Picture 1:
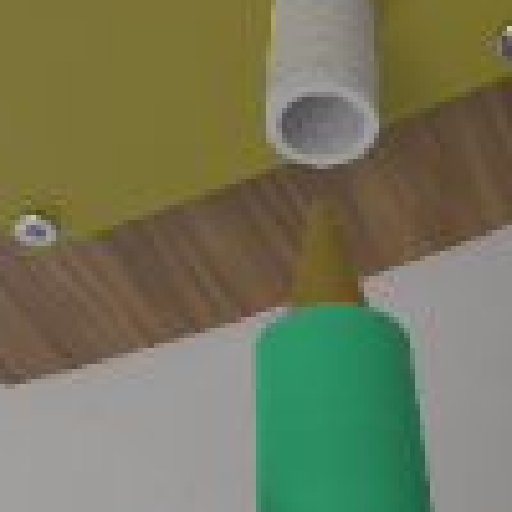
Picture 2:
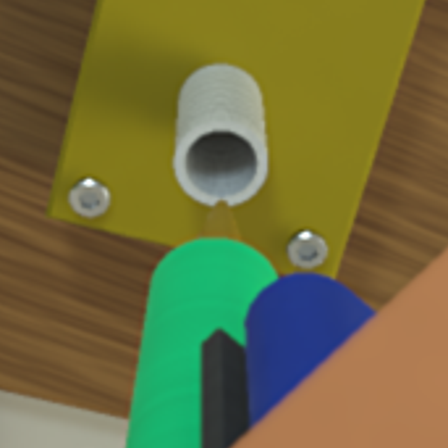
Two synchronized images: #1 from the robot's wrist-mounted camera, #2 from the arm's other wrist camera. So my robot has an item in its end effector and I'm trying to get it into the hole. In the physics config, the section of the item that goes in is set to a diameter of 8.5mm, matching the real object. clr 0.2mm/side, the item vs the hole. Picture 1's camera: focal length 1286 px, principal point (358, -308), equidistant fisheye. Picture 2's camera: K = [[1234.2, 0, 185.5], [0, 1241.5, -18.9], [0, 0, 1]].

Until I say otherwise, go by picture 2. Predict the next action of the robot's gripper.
Tilt the item's rear end 2.3° right and 2.3° towards the camera, pivoting on its tip. Then guide it straight in.
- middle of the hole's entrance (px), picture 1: (321, 126)
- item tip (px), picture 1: (320, 204)
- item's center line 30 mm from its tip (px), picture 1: (341, 467)
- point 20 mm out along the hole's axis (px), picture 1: (320, 273)
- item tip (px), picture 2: (221, 206)
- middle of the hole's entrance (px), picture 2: (221, 163)
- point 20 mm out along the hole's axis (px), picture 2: (222, 244)
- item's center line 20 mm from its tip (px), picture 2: (214, 308)
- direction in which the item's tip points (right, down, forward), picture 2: [0.06, -0.33, 0.94]
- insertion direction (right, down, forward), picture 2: [0.02, -0.29, 0.96]
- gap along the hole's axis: 11 mm
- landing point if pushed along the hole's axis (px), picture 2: (221, 163)
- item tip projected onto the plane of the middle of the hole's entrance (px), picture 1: (321, 126)

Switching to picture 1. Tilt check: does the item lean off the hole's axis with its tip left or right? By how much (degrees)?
left, 3.3°

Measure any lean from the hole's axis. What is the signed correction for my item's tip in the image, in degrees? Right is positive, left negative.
3.3°
